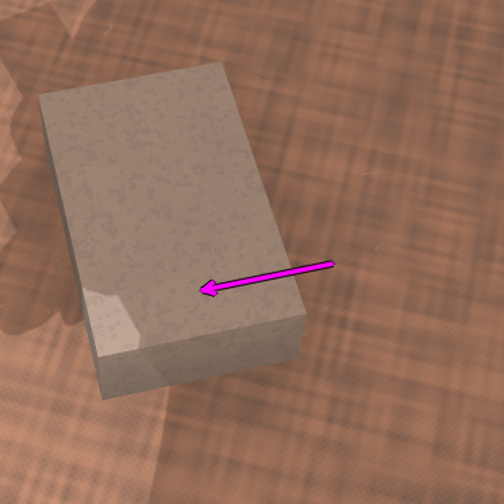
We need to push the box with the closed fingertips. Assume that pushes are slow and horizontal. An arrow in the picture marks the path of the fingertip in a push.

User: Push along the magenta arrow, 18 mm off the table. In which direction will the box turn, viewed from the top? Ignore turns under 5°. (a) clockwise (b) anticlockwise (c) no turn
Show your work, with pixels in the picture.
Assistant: The push goes from (331, 263) to (203, 290).
In the picture, it goes mostly left.
The center of mass is at (164, 223).
The push's line passes below the center of mass.
Pushing left, below the center of mass, turns it clockwise.
Answer: a
